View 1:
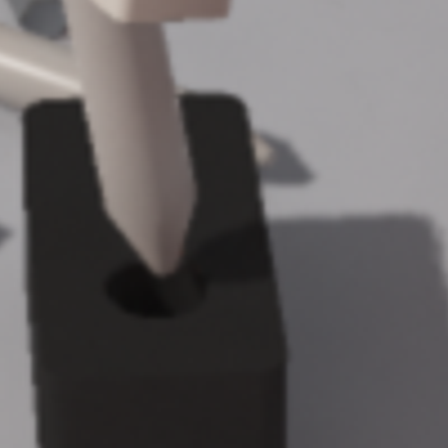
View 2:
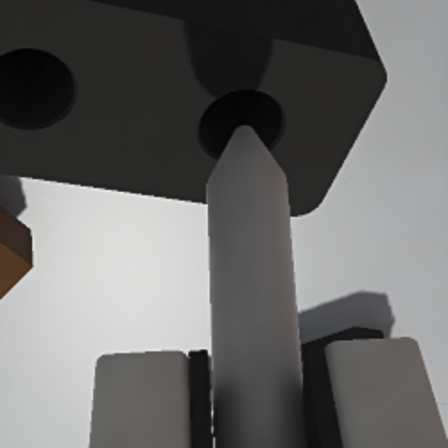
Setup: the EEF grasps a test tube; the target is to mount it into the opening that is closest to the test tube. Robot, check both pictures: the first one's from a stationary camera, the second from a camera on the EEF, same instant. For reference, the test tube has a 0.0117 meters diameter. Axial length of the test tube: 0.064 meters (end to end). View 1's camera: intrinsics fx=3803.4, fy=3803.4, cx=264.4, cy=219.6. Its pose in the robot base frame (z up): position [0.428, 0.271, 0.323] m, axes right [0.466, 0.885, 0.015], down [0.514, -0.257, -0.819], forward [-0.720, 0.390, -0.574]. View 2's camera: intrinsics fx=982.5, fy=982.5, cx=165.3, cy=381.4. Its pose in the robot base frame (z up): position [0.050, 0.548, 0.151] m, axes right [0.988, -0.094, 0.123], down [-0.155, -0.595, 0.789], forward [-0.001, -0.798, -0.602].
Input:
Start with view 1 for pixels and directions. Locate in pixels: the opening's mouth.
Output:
(157, 286)
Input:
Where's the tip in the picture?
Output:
(164, 268)
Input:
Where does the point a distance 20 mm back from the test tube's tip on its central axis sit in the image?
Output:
(138, 137)
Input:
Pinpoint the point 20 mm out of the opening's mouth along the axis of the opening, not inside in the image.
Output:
(157, 159)
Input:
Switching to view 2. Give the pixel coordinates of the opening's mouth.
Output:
(241, 127)
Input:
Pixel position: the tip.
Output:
(244, 132)
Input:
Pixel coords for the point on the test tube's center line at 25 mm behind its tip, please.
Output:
(251, 265)
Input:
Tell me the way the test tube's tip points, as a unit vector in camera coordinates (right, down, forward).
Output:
[0.00, -0.87, 0.50]
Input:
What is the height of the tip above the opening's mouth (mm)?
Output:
2.5
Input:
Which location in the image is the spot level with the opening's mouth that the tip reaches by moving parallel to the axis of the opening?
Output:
(241, 122)
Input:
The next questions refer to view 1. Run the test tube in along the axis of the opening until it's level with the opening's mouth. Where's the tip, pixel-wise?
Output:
(164, 284)
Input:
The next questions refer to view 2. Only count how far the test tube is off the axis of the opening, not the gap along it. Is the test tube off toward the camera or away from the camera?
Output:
toward the camera
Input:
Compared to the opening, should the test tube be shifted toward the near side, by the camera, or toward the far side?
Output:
Toward the far side, 1.0 mm.
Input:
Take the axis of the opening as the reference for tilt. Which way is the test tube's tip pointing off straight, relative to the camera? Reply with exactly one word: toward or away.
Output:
toward
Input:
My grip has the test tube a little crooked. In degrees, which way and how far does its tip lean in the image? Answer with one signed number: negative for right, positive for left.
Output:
-9°
